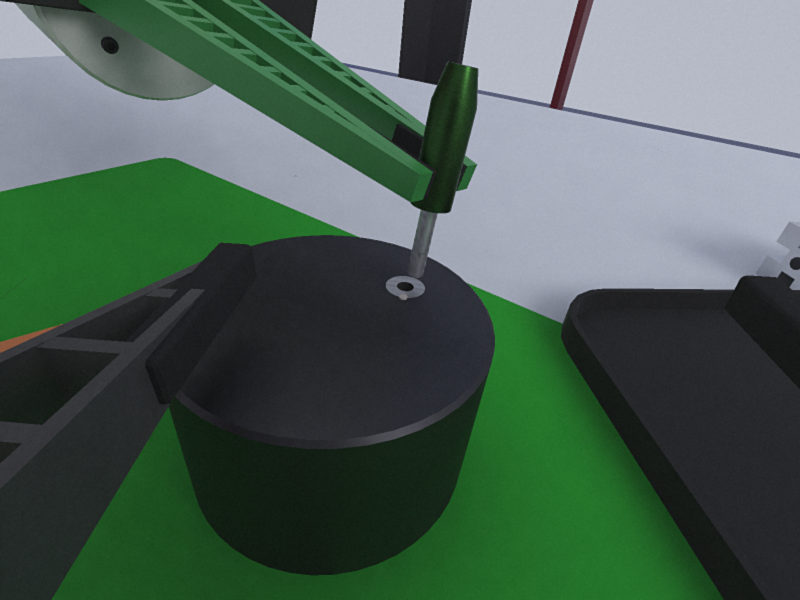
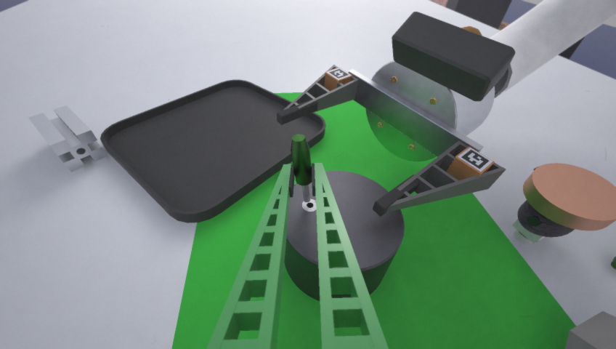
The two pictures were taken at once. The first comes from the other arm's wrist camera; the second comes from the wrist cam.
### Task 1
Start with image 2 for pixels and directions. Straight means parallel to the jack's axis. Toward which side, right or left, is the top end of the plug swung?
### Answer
left
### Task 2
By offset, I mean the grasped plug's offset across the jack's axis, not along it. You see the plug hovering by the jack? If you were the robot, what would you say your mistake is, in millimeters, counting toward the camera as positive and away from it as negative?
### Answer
-0.9 mm
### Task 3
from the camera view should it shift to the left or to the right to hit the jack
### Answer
to the right
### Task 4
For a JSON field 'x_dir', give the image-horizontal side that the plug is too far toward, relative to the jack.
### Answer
left
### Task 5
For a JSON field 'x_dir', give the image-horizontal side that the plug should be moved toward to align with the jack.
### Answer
right
